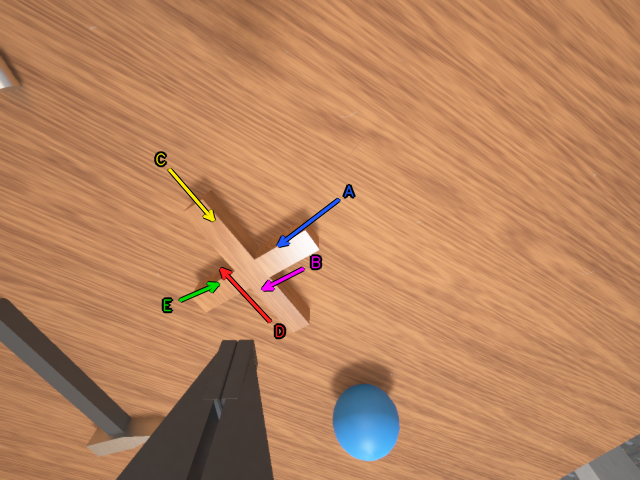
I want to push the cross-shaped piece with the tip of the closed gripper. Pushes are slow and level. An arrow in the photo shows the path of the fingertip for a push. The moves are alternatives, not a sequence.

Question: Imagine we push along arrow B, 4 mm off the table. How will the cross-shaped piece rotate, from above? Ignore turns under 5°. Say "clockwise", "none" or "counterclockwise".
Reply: clockwise

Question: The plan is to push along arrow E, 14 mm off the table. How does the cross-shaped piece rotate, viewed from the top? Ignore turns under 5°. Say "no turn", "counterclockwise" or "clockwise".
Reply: no turn

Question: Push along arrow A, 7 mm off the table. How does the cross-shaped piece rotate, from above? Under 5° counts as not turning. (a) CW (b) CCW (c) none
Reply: c

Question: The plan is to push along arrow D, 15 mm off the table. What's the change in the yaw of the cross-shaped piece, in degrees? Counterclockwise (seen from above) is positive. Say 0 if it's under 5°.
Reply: -26
